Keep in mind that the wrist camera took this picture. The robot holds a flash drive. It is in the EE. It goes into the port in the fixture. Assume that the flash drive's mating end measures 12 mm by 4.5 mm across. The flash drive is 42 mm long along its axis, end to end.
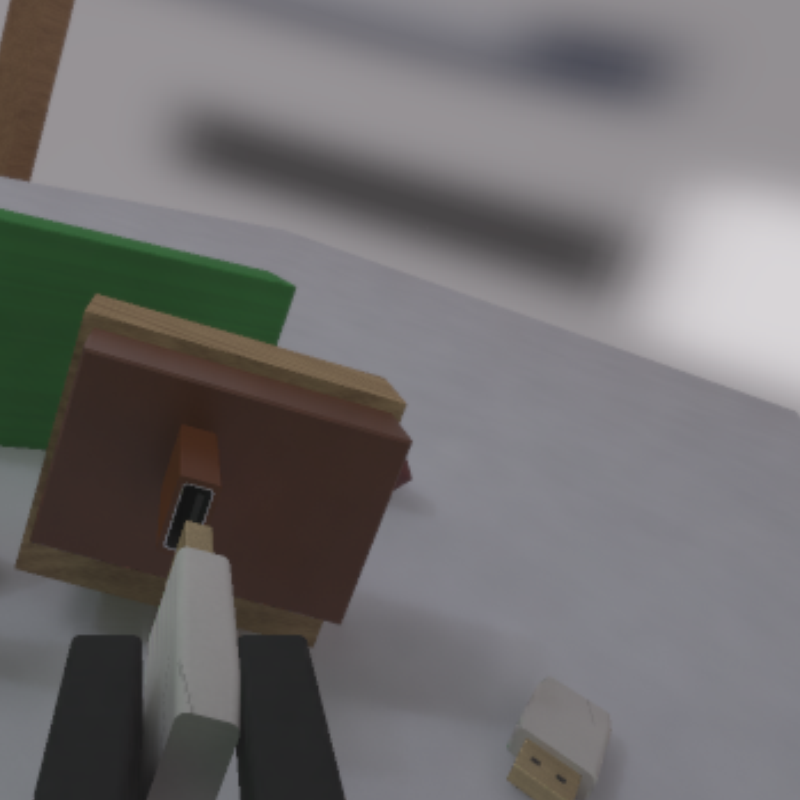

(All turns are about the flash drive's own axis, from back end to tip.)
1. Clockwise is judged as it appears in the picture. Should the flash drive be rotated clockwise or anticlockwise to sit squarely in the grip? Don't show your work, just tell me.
anticlockwise
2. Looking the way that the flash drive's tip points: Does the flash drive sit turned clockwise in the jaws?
yes
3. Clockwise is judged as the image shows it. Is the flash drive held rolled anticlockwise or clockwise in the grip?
clockwise
